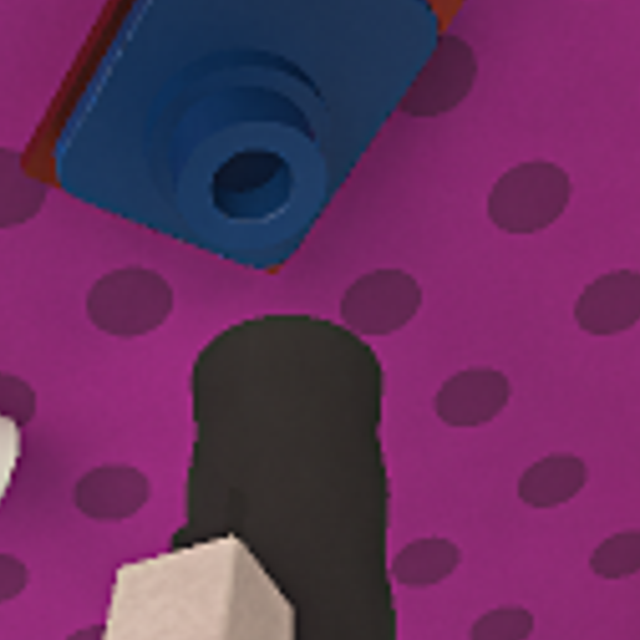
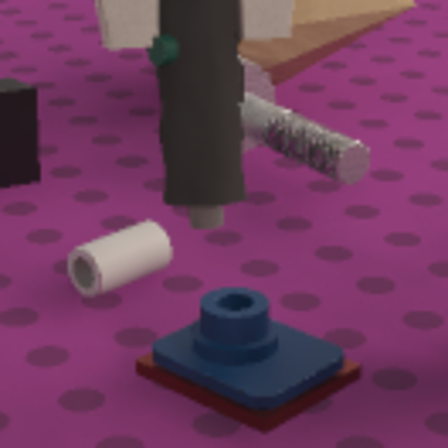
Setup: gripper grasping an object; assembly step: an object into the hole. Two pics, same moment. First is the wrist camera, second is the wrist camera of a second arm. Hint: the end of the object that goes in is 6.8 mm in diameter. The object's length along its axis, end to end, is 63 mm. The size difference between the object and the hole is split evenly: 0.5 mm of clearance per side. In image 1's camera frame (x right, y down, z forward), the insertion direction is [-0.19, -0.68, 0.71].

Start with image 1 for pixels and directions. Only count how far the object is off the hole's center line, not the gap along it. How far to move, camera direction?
6 mm toward the camera.

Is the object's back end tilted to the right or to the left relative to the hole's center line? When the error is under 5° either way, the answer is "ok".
Left

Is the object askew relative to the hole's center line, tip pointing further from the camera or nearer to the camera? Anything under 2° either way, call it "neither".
Nearer
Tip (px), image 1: (287, 341)
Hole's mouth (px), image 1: (252, 187)
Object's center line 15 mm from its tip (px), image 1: (287, 469)
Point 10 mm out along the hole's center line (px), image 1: (272, 249)
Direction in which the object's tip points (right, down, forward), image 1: [0.00, -0.75, 0.66]
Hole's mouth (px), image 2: (234, 301)
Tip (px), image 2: (206, 225)
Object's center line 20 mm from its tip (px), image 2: (201, 124)
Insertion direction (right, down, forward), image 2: [-0.06, 0.92, 0.40]
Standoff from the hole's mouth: 16 mm
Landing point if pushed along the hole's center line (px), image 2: (207, 299)
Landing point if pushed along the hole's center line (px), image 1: (255, 237)
